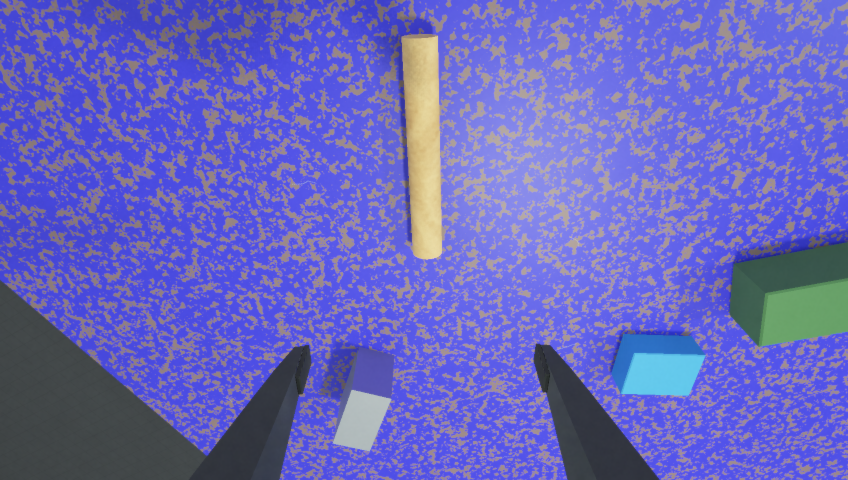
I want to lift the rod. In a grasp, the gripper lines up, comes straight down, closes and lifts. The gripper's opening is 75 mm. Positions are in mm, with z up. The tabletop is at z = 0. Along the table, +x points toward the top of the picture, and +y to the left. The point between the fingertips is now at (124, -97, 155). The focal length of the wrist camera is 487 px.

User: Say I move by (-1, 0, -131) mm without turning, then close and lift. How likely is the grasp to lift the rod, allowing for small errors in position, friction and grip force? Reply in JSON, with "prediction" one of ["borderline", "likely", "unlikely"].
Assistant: {"prediction": "unlikely"}
